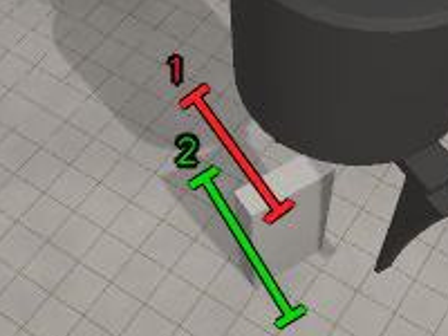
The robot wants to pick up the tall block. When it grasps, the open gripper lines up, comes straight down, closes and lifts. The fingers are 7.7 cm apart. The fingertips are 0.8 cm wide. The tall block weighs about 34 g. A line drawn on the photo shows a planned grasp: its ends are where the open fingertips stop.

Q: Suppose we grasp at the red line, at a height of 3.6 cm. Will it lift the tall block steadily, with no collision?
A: No.
